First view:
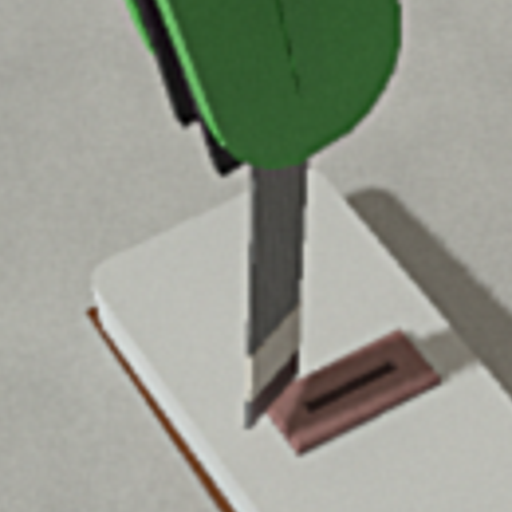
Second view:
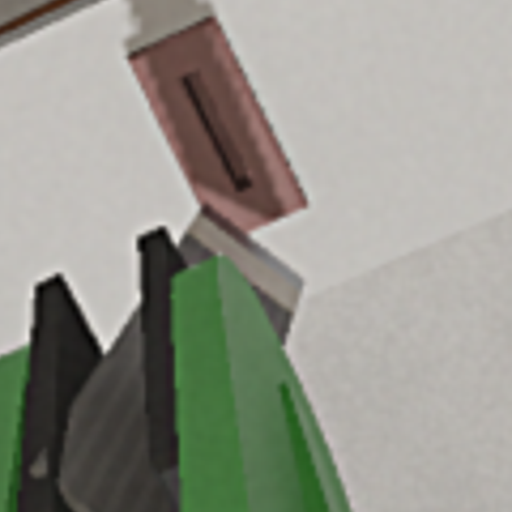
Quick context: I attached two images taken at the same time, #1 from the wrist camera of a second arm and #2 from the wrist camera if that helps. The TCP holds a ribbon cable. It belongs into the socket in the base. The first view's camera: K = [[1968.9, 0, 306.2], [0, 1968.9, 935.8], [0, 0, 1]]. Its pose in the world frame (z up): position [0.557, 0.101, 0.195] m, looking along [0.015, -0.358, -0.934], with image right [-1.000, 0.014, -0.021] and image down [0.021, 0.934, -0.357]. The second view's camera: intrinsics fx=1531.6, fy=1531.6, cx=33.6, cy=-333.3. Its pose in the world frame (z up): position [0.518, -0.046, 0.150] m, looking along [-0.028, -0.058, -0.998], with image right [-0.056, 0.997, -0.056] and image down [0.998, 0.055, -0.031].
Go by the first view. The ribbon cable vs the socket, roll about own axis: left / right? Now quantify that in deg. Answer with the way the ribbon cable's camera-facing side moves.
Right, 30°

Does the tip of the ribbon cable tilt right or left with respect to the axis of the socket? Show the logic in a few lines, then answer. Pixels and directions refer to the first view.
Tip at x=271, y=400
20 mm back along its center line: x=277, y=249
If it were straight, that would be at x=254, y=266
The difference has a component of 24.5 px right
At about 9.86 px/mm, that's 24.5 / 9.86 = 2.5 mm
Its rear end leans asin(2.5 / 20) = 7° that way, so its tip points left
=> Left

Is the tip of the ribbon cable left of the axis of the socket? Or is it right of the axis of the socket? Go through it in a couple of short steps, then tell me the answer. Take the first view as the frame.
Tip at x=271, y=400, socket at x=349, y=385
Gap along the axis ≈ 2.4 mm
Pushed straight in, it lands at x=273, y=415
Its miss has a component of 79.2 px left
Scale that way ≈ 8.97 px/mm
Offset = 79.2 / 8.97 = 8.8 mm
=> Left

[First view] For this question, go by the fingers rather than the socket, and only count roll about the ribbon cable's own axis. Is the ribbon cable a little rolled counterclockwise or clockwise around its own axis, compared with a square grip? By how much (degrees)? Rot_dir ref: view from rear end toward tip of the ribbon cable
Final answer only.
Counterclockwise, 29°

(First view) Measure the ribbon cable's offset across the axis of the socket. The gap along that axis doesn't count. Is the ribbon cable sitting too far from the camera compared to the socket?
No

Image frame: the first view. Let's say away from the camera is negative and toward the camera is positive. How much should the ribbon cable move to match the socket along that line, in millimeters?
-3.0 mm

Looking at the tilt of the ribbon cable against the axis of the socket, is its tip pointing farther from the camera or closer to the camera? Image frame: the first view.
Closer

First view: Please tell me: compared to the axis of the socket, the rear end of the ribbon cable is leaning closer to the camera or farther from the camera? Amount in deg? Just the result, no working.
Farther, 6°
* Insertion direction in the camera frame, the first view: [0.07, 0.43, 0.90]
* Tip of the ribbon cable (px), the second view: x=252, y=244
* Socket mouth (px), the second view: x=216, y=133
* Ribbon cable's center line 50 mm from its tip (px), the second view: x=147, y=469
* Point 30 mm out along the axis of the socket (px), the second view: x=205, y=269
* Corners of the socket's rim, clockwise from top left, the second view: x=180, y=79, x=195, y=72, x=252, y=187, x=237, y=194
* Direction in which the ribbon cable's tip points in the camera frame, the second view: [0.25, 0.11, 0.96]
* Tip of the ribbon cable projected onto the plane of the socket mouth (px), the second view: x=252, y=233

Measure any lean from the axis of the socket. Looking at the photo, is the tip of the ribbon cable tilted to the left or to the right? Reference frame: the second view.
To the right.

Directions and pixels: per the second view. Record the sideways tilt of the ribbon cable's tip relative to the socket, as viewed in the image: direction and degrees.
Right, 7°
